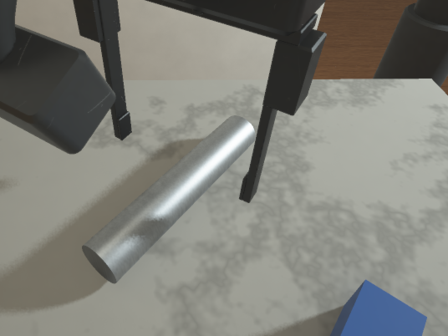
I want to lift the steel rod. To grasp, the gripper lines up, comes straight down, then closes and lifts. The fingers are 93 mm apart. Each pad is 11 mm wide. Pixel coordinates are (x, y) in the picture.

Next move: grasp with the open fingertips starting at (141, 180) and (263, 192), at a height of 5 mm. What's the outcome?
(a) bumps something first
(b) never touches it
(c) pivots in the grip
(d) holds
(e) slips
c
